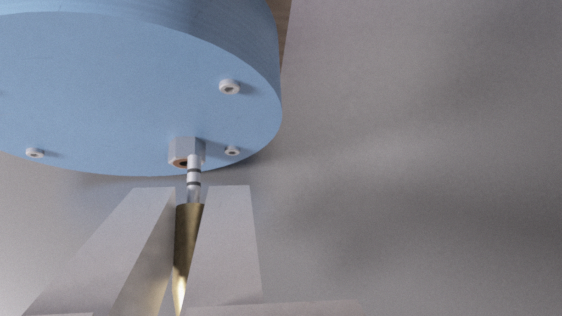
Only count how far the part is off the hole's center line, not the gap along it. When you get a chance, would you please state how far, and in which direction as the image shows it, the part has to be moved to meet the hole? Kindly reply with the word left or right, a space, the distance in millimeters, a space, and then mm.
left 2.0 mm
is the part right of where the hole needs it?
yes
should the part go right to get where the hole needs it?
no
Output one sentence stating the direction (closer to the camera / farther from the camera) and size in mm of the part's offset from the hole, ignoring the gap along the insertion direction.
The part is 6.5 mm closer to the camera.
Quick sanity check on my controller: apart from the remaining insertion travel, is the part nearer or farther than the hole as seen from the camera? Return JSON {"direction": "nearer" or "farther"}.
{"direction": "nearer"}
